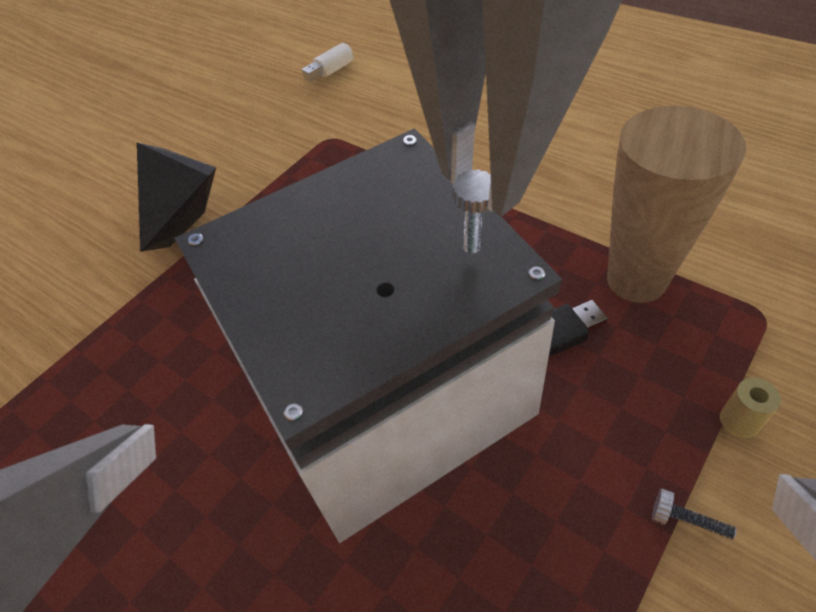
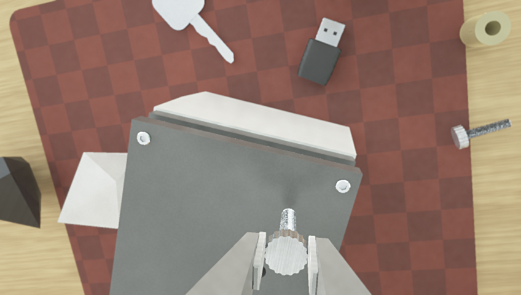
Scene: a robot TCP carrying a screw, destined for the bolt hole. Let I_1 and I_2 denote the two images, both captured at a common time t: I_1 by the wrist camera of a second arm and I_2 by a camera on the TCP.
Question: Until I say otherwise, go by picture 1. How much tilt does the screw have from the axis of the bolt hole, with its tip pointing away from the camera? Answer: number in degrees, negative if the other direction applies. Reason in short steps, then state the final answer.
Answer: If it were straight, the screw would be seen about 39° from end-on
It's seen about 39° from end-on
Its rear end leans 39 - 39 = 0°
=> 0

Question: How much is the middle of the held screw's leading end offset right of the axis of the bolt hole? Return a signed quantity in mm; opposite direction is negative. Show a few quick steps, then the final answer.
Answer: Tip at [471, 247], bolt hole at [385, 289]
Gap along the axis ≈ 5.7 mm
Pushed straight in, it lands at [470, 259]
Its miss has a component of 85.9 px right
Scale that way ≈ 3.29 px/mm
Offset = 85.9 / 3.29 = 26.1 mm
=> 26.1

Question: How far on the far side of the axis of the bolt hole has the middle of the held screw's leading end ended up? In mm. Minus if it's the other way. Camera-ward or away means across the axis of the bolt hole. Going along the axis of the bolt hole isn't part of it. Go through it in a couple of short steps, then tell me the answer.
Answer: Picture 1: tip at [471, 247], bolt hole at [385, 289]
Picture 2: tip at [288, 214], bolt hole at [258, 271]
Let g be the gap along the axis, d the offset away from picture 1's camera, and s the offset to the right in picture 1
s ≈ 26.1 mm
In picture 1 it looks 9.4 mm out along the axis: 0.58 g + 0.81 d - 0.1 s = 9.4
In picture 2 it looks -19.8 mm out along the axis: 0.55 g - 0.49 d - 0.68 s = -19.8
Solving: g = 5.8 mm, d = 10.7 mm
=> 10.7
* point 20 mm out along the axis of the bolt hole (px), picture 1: [380, 247]
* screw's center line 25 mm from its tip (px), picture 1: [475, 188]
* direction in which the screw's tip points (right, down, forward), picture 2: [0.10, -0.25, 0.96]
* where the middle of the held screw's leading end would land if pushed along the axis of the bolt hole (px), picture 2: [289, 208]

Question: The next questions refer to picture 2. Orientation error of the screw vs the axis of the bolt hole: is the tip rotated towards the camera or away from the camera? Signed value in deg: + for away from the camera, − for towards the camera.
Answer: 0
